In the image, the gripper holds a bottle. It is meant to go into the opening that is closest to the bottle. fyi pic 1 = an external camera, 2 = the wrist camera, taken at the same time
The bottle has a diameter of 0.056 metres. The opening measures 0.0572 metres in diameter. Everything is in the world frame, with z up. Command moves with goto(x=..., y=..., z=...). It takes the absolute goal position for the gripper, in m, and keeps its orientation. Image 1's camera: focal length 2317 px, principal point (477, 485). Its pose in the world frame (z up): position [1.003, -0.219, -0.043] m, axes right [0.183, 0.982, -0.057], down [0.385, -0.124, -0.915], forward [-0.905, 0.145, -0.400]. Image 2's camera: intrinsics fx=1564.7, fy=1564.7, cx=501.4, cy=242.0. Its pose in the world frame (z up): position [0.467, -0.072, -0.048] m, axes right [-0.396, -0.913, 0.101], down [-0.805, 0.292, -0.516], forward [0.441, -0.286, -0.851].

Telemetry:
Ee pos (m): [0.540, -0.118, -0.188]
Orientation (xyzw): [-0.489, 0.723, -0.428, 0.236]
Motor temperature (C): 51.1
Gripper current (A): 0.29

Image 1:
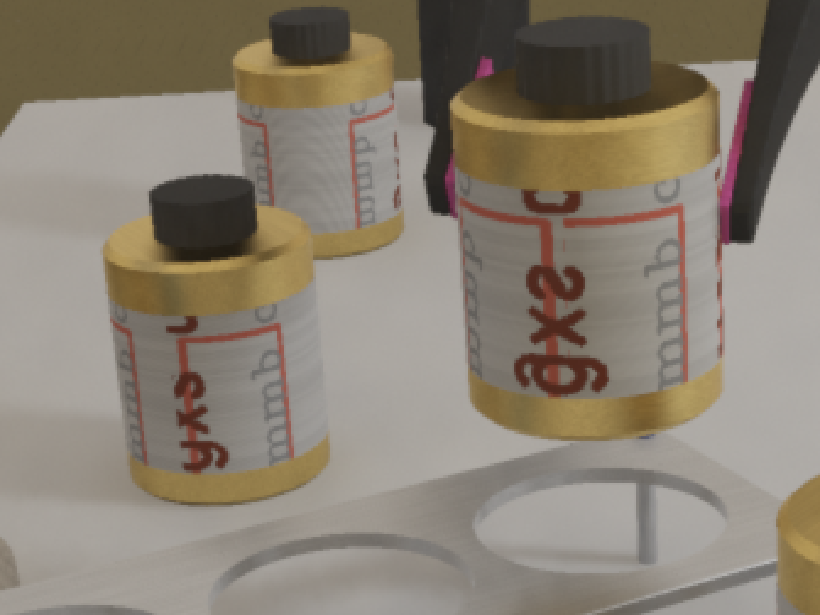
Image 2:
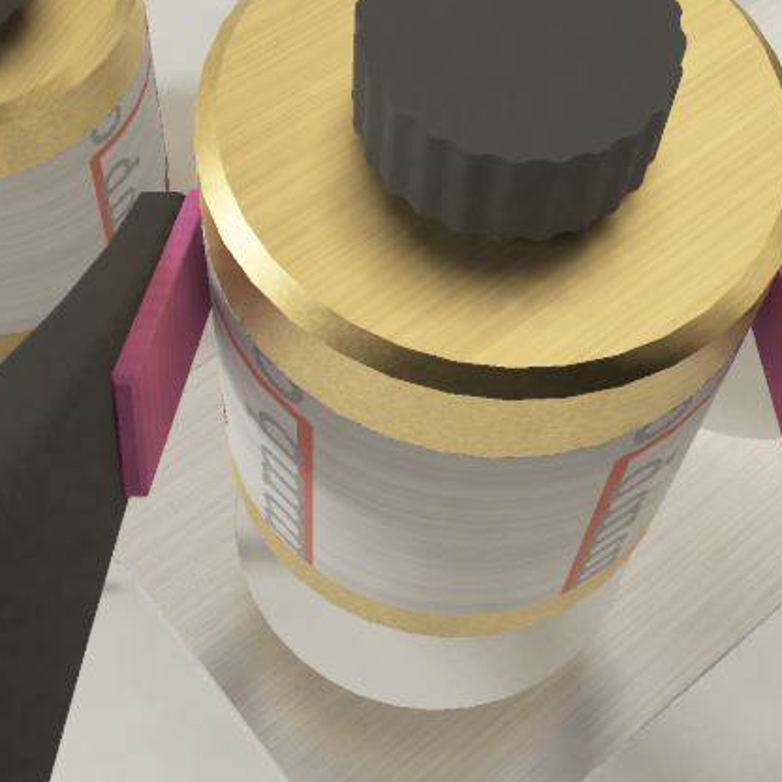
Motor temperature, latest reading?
51.1 C
